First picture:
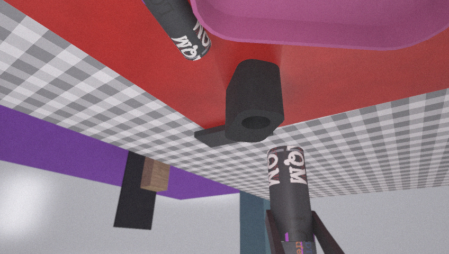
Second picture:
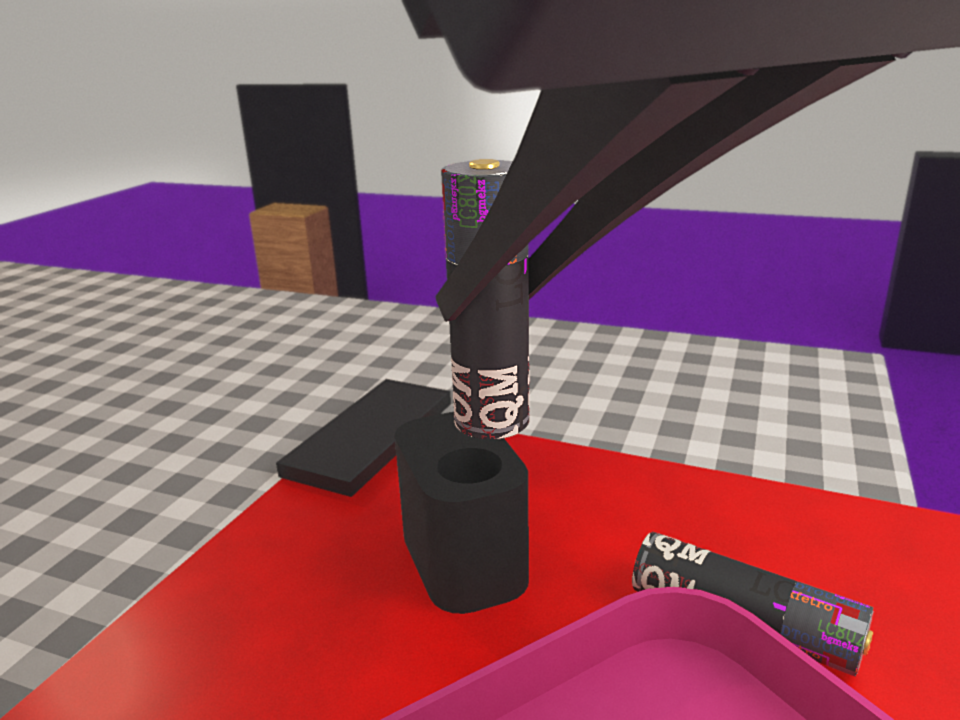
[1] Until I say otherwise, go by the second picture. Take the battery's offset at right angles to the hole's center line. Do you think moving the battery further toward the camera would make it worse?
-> Yes
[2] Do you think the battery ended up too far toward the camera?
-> Yes
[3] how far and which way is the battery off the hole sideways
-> 7 mm right
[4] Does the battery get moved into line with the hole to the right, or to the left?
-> left
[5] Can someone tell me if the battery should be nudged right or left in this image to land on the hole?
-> It should be nudged left.
